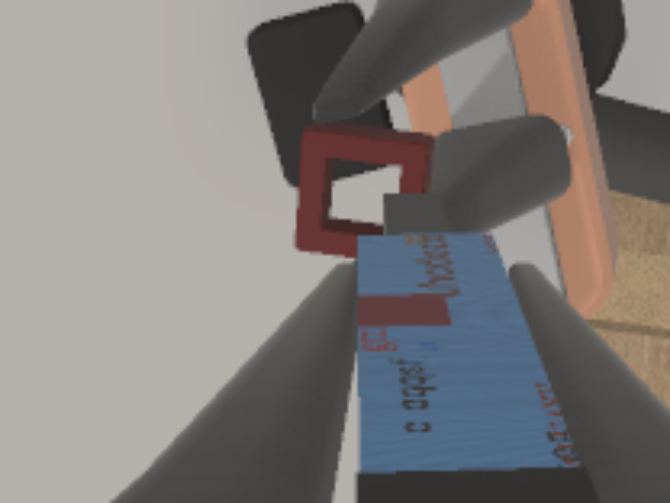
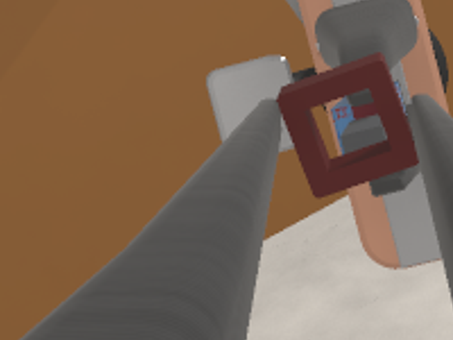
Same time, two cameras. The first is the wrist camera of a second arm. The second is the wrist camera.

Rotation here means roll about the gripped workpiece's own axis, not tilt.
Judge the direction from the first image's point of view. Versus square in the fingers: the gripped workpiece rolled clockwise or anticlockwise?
Clockwise

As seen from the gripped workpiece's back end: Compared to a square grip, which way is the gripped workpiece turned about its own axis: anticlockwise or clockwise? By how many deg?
Anticlockwise, 18.7°

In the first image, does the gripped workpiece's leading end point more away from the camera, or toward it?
Toward

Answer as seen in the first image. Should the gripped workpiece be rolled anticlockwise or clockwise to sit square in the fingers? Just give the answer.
Anticlockwise
